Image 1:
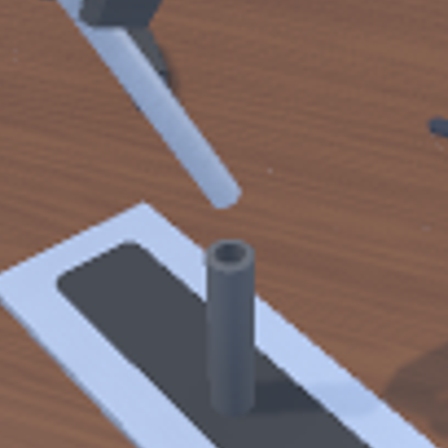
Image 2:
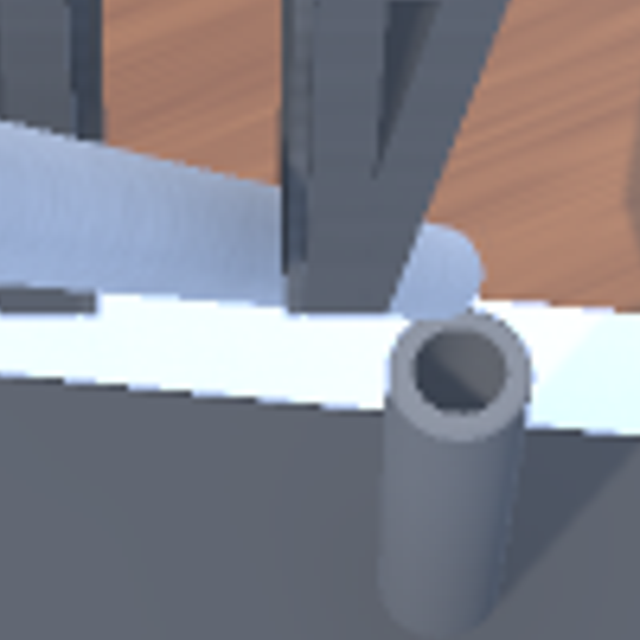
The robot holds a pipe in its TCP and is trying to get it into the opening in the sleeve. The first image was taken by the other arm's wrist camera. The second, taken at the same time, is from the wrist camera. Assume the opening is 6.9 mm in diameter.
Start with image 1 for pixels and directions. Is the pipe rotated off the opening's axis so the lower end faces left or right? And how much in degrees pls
right, 27 deg
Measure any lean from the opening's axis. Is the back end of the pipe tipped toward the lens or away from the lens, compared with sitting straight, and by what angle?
Toward the lens, 6°
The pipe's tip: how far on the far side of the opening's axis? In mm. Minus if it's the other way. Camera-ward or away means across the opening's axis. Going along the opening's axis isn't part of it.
2.6
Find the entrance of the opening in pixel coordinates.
(230, 253)
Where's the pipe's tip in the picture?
(226, 196)
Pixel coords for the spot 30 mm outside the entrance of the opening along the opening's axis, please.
(227, 136)
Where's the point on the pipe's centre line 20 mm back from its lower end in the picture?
(178, 131)
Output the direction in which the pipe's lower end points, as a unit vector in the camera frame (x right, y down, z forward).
[0.48, 0.59, 0.65]
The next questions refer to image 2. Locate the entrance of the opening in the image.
(460, 371)
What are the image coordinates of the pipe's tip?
(435, 273)
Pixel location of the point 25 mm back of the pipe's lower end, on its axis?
(346, 259)
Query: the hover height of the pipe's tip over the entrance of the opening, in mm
13.3 mm
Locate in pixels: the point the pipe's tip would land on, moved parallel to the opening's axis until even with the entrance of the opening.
(429, 353)
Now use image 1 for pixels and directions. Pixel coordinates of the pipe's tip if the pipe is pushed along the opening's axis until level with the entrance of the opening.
(227, 245)
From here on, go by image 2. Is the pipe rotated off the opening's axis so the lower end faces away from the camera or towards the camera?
away
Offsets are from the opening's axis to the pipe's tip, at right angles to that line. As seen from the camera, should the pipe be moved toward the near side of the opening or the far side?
near
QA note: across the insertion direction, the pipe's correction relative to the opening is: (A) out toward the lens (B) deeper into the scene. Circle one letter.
A
